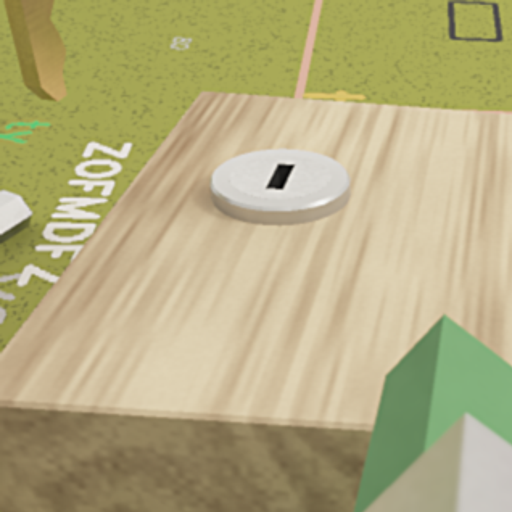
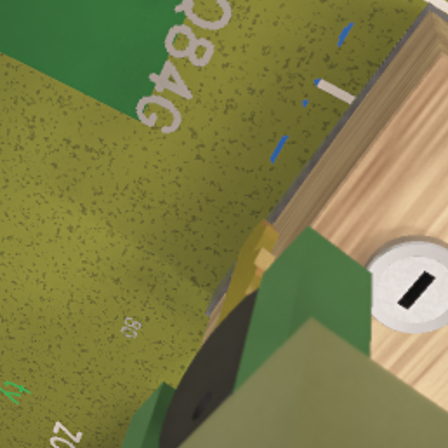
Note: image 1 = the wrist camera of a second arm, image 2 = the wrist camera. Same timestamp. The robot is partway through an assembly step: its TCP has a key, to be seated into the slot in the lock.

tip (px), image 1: [54, 97]
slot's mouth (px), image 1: [280, 176]
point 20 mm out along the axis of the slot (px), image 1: [268, 38]
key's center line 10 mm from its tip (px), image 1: [37, 24]
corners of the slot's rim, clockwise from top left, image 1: [277, 163], [295, 164], [283, 190], [264, 189]
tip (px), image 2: [264, 227]
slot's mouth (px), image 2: [416, 290]
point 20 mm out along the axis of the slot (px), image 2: [420, 358]
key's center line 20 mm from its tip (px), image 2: [245, 296]
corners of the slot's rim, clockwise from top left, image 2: [424, 270], [436, 277], [408, 309], [396, 303]
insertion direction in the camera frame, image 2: [0.00, -0.51, 0.86]
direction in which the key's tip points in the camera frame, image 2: [0.00, -0.51, 0.86]
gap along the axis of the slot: 9 mm
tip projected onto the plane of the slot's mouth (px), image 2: [272, 201]
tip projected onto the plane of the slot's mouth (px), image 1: [68, 160]
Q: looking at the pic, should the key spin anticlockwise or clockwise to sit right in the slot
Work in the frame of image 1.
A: anticlockwise
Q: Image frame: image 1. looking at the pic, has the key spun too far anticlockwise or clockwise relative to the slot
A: clockwise
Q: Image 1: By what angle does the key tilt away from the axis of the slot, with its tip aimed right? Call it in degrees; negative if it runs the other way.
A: 0.0
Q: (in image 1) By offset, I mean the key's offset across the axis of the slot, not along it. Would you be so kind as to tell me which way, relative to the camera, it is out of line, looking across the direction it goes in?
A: Away from the camera
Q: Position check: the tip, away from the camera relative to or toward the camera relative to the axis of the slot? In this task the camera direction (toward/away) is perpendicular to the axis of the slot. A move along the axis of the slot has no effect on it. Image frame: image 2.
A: toward
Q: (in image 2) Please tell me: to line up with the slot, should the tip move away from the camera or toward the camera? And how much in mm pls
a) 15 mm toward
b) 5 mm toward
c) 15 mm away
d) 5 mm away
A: c
